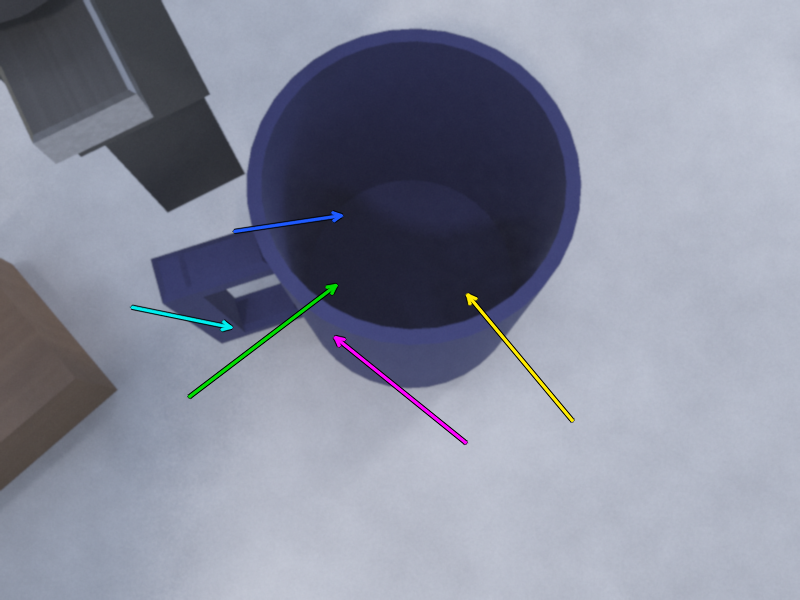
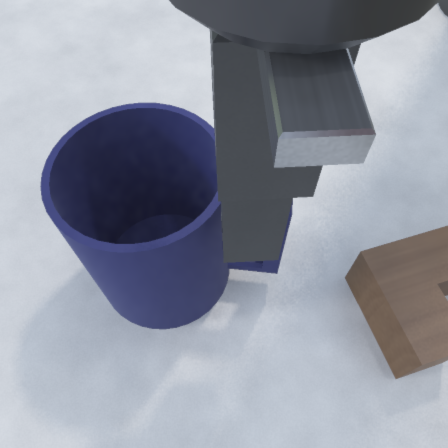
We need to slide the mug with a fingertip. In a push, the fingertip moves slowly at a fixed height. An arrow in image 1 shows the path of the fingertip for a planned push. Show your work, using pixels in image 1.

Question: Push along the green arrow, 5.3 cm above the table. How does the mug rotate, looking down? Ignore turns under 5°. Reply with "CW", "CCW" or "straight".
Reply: Center of mass: [392, 251]
Path: [189, 396] to [335, 285]
Looking along the push, its line passes 0.1 cm right of the center of mass.
That leaves almost no lever to turn it.
Answer: straight
